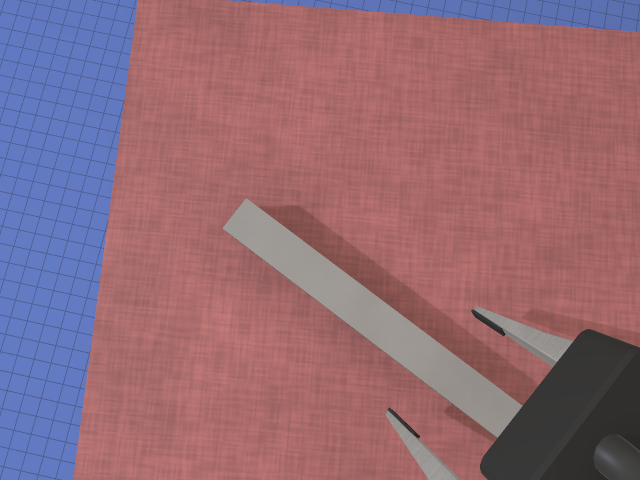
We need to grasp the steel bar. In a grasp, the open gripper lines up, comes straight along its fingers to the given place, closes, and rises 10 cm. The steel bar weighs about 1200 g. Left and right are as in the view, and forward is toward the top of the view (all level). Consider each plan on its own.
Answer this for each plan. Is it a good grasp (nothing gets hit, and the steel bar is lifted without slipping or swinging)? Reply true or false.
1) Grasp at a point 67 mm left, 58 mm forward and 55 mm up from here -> false
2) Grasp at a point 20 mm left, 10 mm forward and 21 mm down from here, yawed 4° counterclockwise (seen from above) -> true
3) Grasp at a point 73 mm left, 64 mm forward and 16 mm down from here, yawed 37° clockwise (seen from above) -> false
